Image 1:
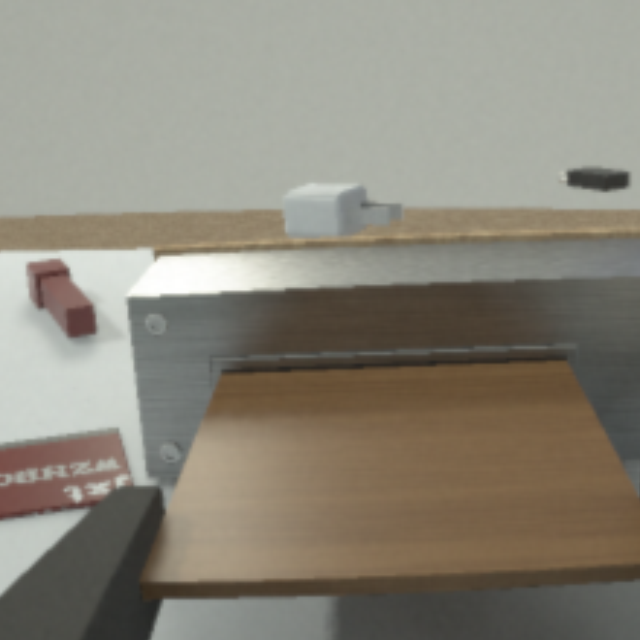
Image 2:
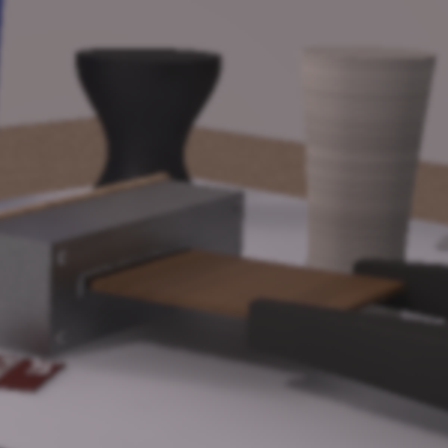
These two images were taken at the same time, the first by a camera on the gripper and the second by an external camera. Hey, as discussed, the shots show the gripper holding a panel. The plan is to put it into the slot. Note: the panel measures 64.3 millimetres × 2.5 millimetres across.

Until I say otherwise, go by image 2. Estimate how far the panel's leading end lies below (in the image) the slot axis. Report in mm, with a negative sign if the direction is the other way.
0
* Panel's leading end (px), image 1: (394, 373)
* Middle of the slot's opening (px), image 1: (393, 370)
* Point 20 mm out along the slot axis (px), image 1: (395, 407)
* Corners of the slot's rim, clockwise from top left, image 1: (220, 369), (566, 356), (566, 372), (221, 385)
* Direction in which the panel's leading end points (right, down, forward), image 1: [-0.01, -0.32, 0.95]
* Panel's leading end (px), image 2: (144, 267)
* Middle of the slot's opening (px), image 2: (140, 267)
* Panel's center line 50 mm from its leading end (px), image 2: (276, 290)
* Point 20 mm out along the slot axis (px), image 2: (190, 276)
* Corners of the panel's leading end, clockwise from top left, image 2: (90, 281), (194, 248), (193, 255), (90, 288)
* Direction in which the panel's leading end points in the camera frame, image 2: [-0.82, -0.14, 0.56]
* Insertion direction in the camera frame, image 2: [-0.81, -0.15, 0.57]
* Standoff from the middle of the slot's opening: 2 mm
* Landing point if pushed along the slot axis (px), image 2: (140, 267)
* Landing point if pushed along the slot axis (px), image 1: (393, 370)
